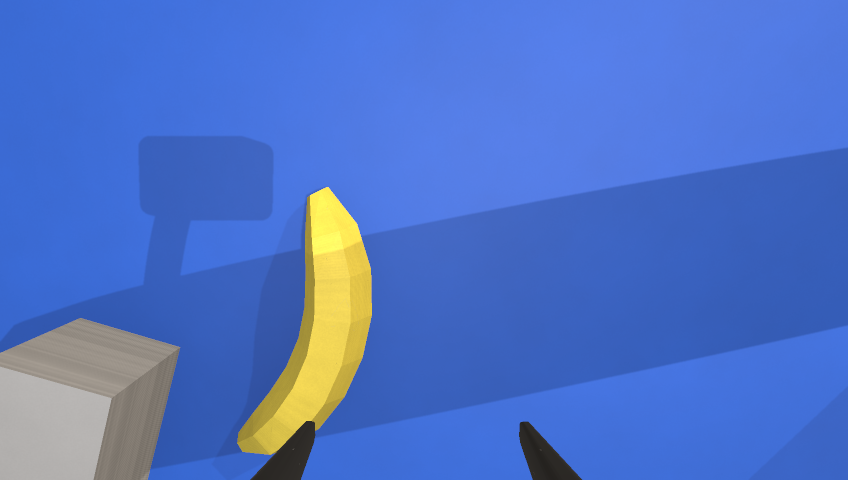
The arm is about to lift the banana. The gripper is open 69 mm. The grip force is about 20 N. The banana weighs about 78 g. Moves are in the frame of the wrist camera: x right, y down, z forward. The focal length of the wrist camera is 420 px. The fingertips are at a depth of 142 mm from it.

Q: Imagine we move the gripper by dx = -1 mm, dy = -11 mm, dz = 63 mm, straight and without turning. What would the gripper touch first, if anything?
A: The banana
